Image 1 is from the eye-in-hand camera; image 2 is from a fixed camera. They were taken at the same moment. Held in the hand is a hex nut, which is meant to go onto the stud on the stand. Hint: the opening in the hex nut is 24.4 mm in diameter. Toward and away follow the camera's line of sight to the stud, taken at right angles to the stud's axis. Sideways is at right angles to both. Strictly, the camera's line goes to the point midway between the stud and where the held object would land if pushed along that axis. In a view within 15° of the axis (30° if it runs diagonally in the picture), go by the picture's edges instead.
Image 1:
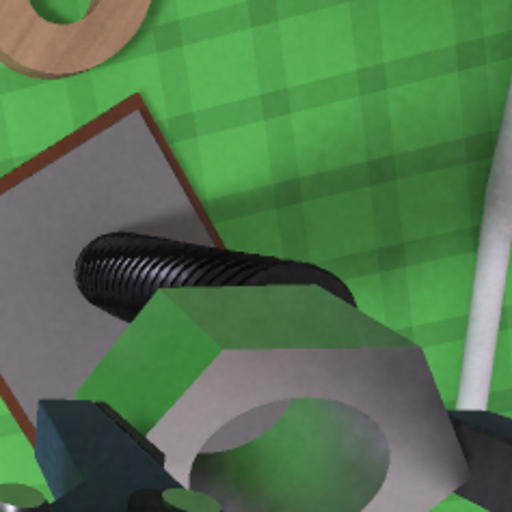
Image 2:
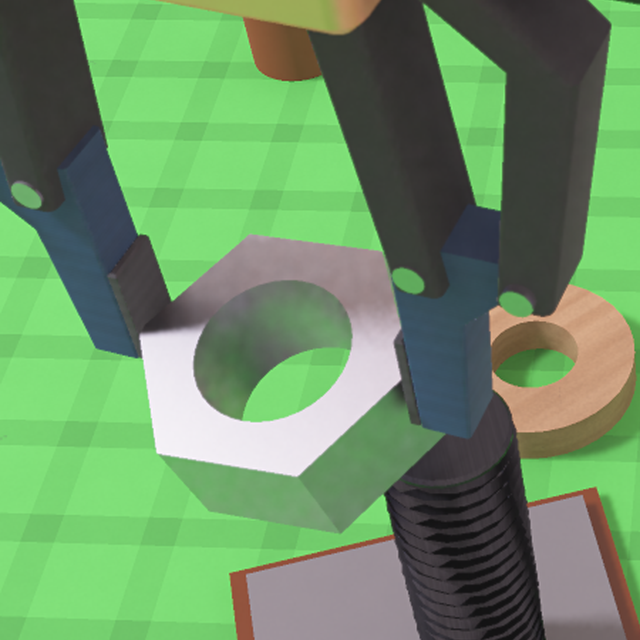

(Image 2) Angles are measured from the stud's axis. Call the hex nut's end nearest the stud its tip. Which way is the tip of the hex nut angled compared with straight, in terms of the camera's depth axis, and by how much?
Away from the camera, 9.3°
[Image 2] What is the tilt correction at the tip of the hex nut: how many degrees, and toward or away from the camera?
9.3° toward the camera
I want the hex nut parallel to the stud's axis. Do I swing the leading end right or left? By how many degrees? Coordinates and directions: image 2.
left, 9.7°
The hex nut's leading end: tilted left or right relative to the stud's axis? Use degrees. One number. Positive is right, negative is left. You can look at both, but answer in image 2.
9.7
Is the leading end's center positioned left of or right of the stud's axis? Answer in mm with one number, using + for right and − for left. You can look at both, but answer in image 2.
-18.9
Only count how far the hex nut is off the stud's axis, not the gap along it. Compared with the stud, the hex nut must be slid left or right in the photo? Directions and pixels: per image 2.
Right
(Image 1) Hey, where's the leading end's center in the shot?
[213, 392]
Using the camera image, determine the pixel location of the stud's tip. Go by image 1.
[291, 329]
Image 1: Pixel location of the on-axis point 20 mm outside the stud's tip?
[390, 362]
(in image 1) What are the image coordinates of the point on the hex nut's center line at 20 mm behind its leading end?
[284, 472]
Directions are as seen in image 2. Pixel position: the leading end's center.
[316, 413]
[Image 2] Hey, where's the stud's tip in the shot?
[442, 427]
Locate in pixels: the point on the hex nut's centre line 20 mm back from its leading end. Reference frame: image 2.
[273, 350]
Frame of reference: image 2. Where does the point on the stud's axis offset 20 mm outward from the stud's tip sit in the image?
[426, 345]
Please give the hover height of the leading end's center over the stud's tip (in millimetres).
8.2 mm
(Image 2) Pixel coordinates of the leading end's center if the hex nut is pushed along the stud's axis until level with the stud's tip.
[325, 446]
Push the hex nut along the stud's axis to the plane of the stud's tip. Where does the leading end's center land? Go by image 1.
[187, 377]
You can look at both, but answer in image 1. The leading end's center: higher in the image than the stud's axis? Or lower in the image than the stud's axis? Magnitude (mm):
lower, 15.0 mm
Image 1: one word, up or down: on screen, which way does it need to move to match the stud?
up
